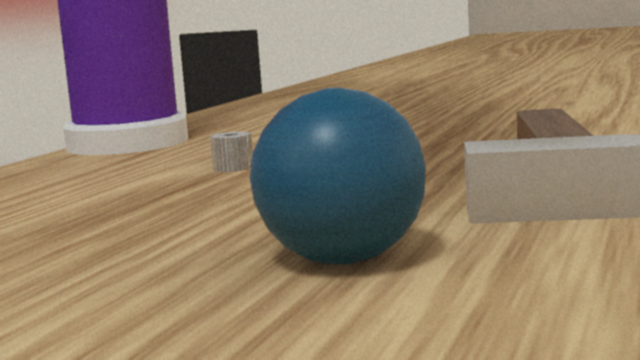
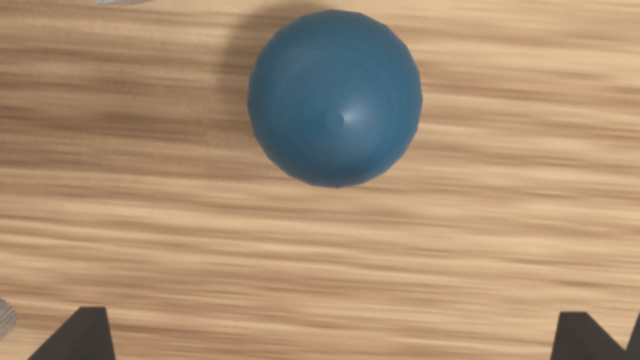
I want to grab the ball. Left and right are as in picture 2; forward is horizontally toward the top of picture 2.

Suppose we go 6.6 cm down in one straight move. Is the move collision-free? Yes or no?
Yes
